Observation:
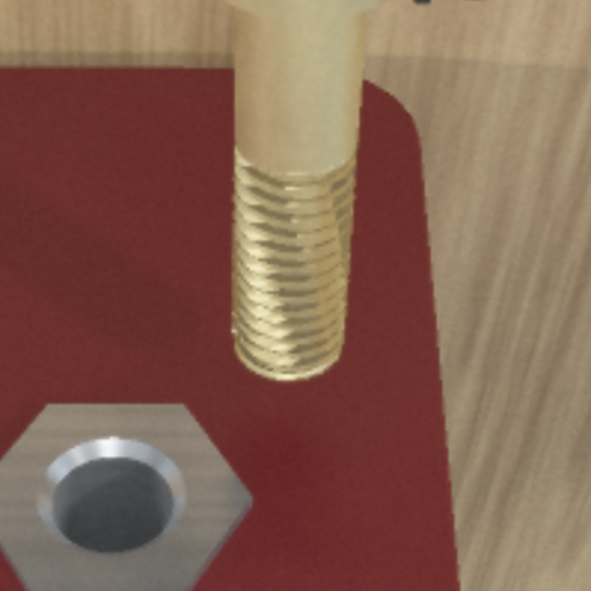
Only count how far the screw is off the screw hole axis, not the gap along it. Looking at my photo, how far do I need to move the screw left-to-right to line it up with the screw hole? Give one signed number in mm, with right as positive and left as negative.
-13 mm

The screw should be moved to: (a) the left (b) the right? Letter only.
a

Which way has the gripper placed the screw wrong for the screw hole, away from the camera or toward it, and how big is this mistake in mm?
Away from the camera, 9 mm.

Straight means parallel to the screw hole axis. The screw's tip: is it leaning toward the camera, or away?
toward
